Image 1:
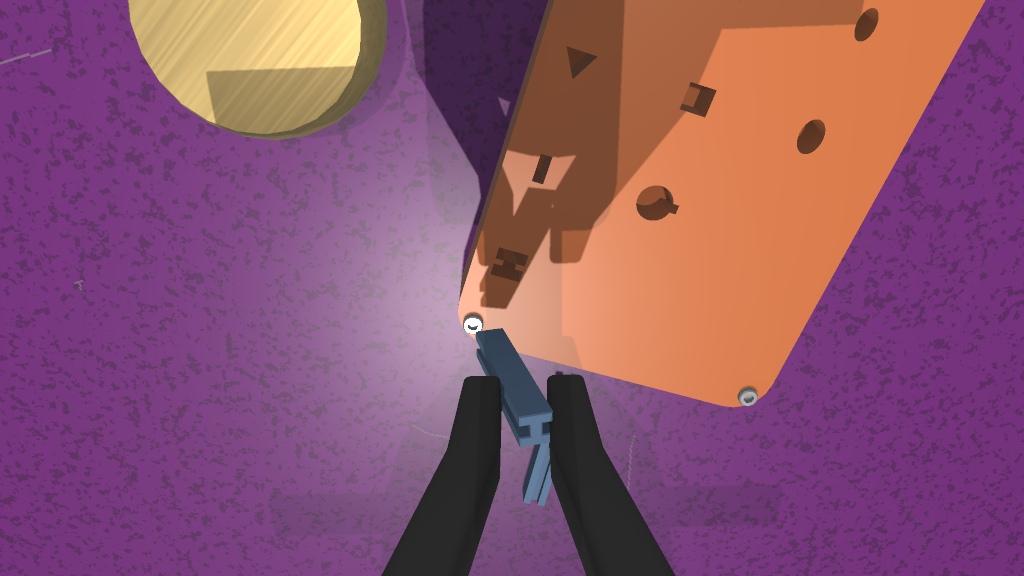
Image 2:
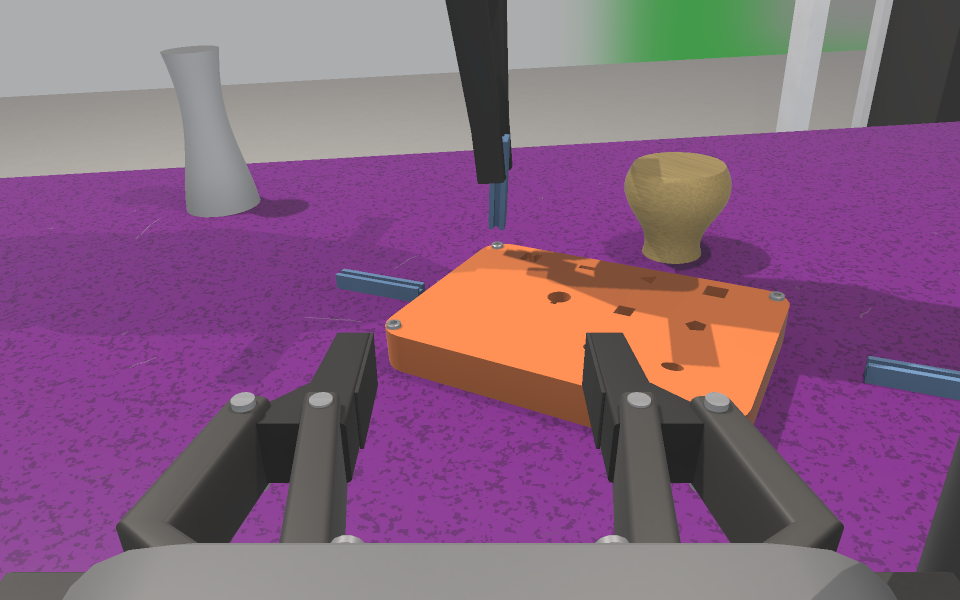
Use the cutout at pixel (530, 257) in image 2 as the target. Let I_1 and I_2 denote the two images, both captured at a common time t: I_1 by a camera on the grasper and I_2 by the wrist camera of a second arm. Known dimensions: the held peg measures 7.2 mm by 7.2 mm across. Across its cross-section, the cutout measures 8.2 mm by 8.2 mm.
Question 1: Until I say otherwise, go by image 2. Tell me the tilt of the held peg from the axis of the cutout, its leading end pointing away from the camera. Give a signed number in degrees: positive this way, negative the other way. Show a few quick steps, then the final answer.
If it were straight, the held peg would be seen about 68° from end-on
It's seen about 54° from end-on
Its tail end leans 68 - 54 = 14° toward the camera, so its leading end points away from the camera
Answer: 14

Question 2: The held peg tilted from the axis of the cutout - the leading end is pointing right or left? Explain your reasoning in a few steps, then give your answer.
Leading end at (497, 225)
20 mm back along its center line: (498, 188)
If it were straight, that would be at (496, 183)
The difference has a component of 2.7 px right
At about 2.26 px/mm, that's 2.7 / 2.26 = 1.2 mm
Its tail end leans asin(1.2 / 20) = 3° that way, so its leading end points left
Answer: Left

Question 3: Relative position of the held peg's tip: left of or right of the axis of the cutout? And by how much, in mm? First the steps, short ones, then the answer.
Leading end at (497, 225), cutout at (530, 257)
Gap along the axis ≈ 12.8 mm
Pushed straight in, it lands at (498, 250)
Its miss has a component of 32.5 px left
Scale that way ≈ 2.17 px/mm
Offset = 32.5 / 2.17 = 15.0 mm
Answer: Left, 15.0 mm

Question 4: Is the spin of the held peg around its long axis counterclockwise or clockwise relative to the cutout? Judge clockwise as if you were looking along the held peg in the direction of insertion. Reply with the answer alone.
Counterclockwise

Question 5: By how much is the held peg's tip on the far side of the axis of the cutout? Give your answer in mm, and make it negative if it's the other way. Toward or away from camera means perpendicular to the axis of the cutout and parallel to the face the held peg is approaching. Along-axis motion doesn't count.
8.2
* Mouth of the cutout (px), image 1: (509, 264)
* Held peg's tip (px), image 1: (489, 342)
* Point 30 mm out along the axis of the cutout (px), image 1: (511, 318)
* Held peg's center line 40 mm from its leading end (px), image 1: (530, 418)
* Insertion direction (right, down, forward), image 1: [-0.02, -0.43, 0.90]
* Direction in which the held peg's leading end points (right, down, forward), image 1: [-0.25, -0.32, 0.91]
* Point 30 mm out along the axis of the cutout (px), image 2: (530, 194)
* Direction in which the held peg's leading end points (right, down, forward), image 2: [-0.01, 0.75, 0.66]
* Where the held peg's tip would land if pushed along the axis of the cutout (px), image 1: (489, 318)

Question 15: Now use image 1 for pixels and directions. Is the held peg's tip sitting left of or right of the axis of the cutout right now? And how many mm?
Left, 5.3 mm

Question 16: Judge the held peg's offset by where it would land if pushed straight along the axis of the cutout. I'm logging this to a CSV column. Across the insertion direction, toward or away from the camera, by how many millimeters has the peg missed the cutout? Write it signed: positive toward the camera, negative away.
-16.3
